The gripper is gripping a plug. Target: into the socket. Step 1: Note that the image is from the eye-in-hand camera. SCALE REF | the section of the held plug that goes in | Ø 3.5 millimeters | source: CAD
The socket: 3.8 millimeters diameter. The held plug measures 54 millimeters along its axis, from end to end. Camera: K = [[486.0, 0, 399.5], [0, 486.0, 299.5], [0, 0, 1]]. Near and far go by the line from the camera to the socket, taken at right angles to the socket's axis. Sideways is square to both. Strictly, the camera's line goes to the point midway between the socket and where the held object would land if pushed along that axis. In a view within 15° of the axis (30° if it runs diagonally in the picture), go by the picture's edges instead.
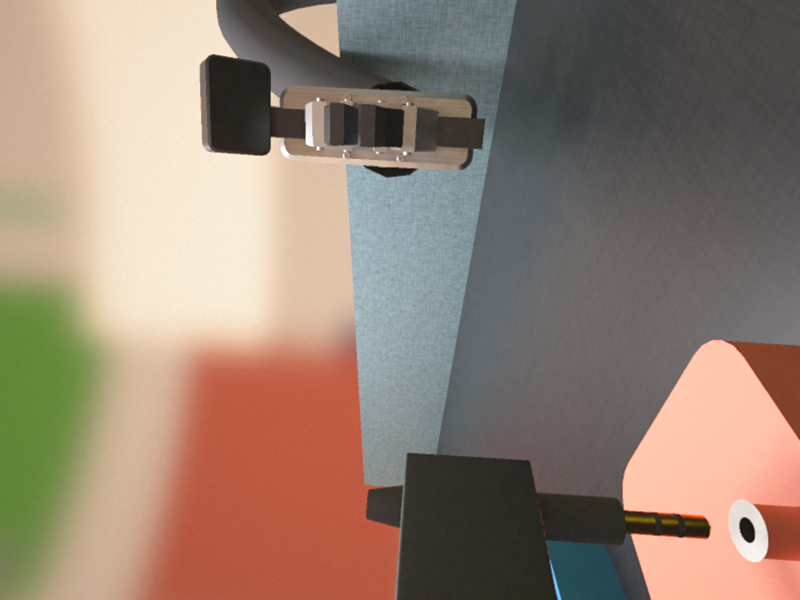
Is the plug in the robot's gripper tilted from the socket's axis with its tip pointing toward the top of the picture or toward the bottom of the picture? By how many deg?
0°
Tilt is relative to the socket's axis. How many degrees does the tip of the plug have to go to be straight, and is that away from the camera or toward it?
2°, away from the camera
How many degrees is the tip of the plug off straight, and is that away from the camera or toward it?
2°, toward the camera
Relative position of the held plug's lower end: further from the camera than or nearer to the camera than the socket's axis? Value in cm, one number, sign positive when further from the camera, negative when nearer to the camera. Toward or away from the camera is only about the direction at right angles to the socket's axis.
-0.01
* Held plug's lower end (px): (707, 527)
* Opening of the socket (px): (747, 530)
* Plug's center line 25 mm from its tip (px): (547, 516)
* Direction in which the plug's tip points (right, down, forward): [1.00, 0.05, -0.05]
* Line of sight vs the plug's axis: 62°
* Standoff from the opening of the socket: 0.64 cm
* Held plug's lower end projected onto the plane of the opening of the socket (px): (748, 530)
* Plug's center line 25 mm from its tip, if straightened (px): (548, 516)
